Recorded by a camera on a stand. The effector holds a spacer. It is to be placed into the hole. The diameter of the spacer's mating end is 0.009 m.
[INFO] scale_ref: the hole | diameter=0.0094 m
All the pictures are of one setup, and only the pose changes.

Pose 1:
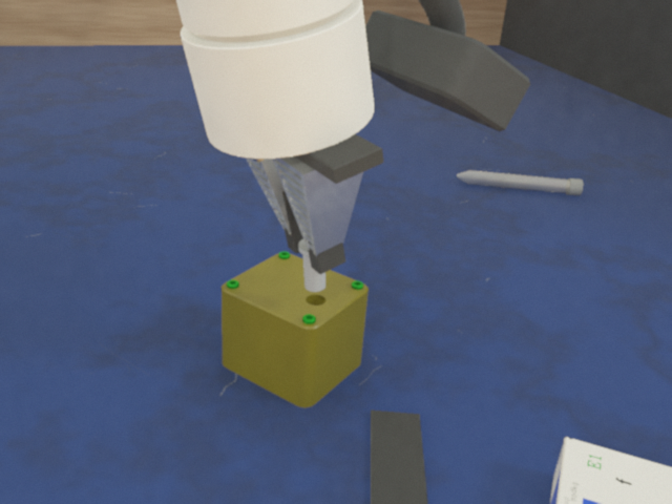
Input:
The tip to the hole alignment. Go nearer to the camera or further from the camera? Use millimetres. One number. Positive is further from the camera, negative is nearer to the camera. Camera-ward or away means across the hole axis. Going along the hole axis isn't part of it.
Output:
11.5
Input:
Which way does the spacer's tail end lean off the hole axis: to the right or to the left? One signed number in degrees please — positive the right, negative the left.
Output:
-5
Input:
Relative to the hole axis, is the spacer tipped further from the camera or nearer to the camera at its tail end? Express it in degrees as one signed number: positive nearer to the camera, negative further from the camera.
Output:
5
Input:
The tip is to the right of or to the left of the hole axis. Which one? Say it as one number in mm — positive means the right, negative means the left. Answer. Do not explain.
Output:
-0.6

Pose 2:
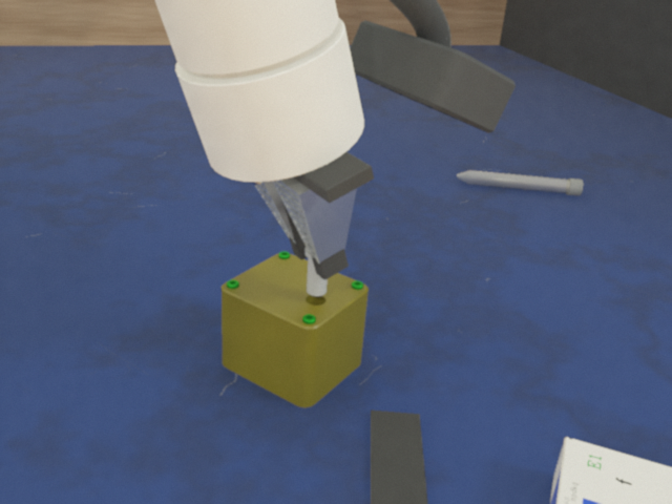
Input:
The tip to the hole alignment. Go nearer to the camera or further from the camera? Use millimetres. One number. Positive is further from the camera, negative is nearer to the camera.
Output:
0.0
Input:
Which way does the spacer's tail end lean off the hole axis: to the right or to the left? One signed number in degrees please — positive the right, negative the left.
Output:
0
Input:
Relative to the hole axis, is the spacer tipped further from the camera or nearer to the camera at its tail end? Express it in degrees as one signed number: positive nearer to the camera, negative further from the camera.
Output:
0
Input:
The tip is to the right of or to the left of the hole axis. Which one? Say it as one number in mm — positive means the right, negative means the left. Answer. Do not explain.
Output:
0.0

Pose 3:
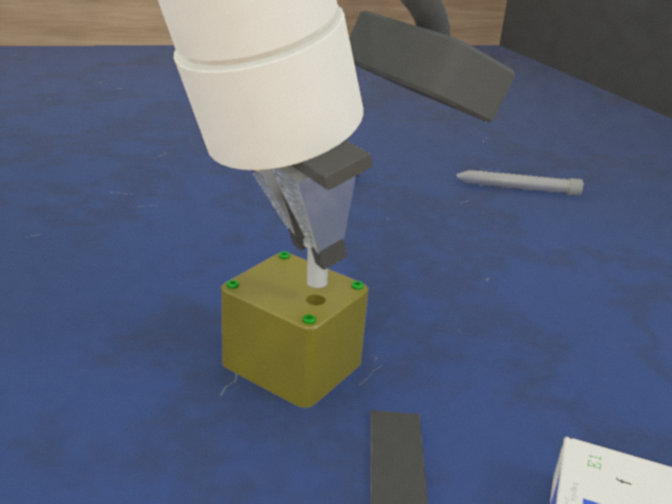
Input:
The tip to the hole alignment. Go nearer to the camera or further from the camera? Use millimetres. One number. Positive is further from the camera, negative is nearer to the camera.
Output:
-0.1
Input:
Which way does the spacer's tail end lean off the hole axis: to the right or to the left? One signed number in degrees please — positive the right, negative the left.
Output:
-2
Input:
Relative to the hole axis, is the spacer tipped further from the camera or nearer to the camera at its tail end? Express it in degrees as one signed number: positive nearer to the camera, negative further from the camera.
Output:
-4
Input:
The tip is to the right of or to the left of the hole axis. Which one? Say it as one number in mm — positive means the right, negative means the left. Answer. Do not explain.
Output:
0.1
